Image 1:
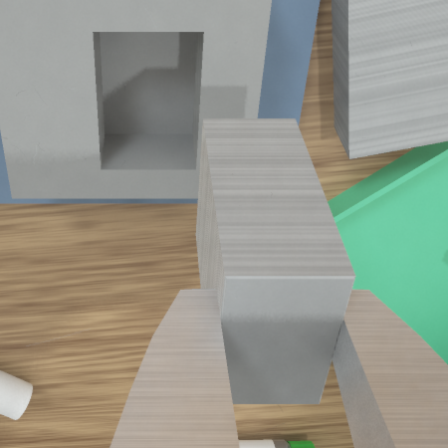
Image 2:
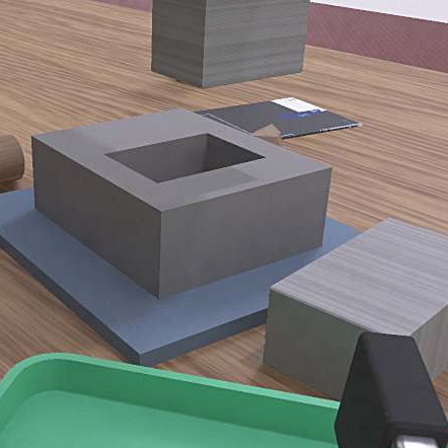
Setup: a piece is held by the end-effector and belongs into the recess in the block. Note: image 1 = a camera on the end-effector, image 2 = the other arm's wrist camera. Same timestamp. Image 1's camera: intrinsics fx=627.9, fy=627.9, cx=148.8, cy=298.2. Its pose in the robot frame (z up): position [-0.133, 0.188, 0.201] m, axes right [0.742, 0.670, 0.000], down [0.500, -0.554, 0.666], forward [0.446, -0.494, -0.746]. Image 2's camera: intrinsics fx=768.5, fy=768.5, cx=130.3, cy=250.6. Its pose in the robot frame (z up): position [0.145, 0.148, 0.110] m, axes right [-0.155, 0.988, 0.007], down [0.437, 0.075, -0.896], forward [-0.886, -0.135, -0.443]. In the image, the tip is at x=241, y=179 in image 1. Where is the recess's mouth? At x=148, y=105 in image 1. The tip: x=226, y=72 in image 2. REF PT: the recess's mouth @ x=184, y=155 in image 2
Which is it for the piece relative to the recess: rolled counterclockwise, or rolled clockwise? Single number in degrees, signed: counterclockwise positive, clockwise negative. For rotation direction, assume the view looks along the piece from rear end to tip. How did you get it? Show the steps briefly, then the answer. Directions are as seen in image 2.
Across its tip, its midline runs from x=175, y=80 to x=273, y=64
Matched to the recess, that would run from x=175, y=80 to x=273, y=64
So it's rolled about 0°
Answer: 0
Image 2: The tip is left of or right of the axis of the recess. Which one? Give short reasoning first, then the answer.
Tip at x=226, y=72, recess at x=184, y=155
Gap along the axis ≈ 31.2 mm
Pushed straight in, it lands at x=219, y=182
Its miss has a component of 36.4 px right
Scale that way ≈ 3.41 px/mm
Offset = 36.4 / 3.41 = 10.7 mm
Answer: Right
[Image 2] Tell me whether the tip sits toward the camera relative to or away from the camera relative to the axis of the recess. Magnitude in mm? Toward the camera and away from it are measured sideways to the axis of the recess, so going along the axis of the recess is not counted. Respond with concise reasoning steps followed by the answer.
Image 2: tip at x=226, y=72, recess at x=184, y=155
Image 1: tip at x=241, y=179, recess at x=148, y=105
Let g be the gap along the axis, d the offset away from image 2's camera, and s the offset to the right in image 2
s ≈ 10.7 mm
In image 2 it looks 22.2 mm out along the axis: 0.94 g + 0.33 d - 0.01 s = 22.2
In image 1 it looks 23.7 mm across the axis (right is positive): -0.78 d + 0.63 s = 23.7
Solving: g = 31.4 mm, d = -21.7 mm
Answer: 21.7 mm toward
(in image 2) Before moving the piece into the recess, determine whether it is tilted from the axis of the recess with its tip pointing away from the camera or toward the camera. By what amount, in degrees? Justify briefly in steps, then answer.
Tip at x=226, y=72
10 mm back along its center line: x=229, y=33
If it were straight, that would be at x=229, y=33
The difference has a component of 0.0 px toward the camera
At about 0.73 px/mm, that's 0.0 / 0.73 = 0.0 mm
Its rear end leans asin(0.0 / 10) = 0° that way
Answer: 0 degrees
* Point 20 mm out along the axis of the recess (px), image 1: x=148, y=139
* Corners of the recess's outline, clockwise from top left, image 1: x=92, y=31, x=203, y=31, x=196, y=169, x=100, y=169
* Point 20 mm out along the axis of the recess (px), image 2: x=187, y=91
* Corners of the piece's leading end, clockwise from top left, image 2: x=151, y=71, x=247, y=57, x=302, y=72, x=201, y=89
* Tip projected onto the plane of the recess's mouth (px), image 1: x=230, y=123
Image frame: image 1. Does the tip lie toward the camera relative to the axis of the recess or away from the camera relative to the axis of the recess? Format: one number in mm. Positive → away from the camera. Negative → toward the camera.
8.7
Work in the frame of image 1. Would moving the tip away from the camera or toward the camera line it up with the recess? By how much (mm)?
8.7 mm toward
